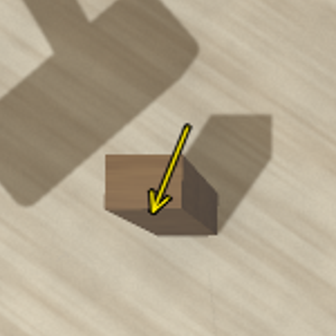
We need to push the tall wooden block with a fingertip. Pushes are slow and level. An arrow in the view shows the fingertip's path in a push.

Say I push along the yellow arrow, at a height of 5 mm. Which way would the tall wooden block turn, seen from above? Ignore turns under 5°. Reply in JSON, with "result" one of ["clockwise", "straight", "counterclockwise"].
{"result": "counterclockwise"}

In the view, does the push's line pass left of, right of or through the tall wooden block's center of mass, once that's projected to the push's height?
Left of it

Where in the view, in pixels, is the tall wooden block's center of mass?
(168, 200)

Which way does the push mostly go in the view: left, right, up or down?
down
